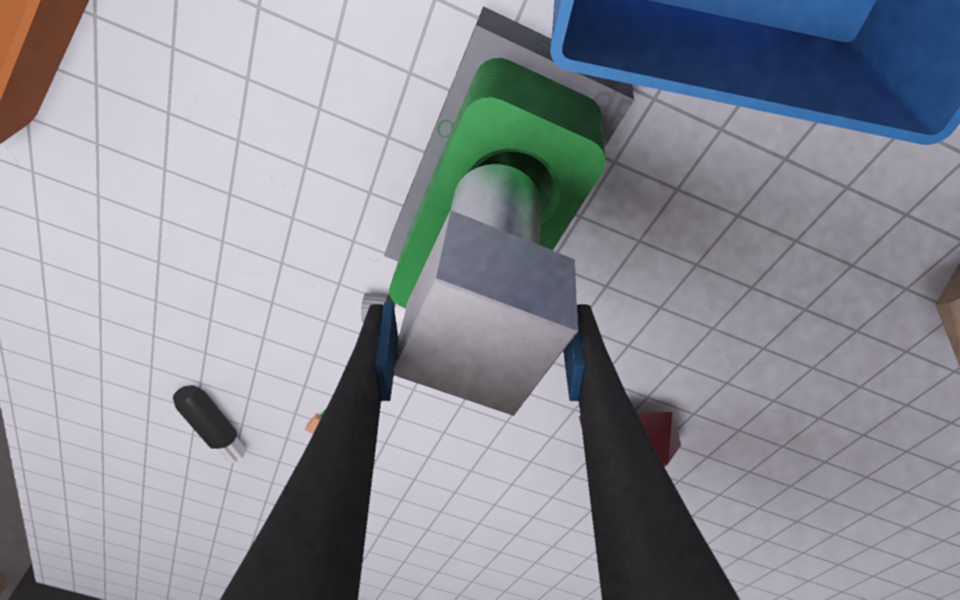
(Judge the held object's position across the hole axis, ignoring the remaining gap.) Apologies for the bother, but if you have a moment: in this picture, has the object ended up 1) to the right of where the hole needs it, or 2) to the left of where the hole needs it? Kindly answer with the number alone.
2
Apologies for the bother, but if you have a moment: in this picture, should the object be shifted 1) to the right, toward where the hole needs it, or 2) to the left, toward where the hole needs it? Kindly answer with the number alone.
1
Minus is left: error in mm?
-4 mm
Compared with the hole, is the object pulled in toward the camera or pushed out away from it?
Pulled in
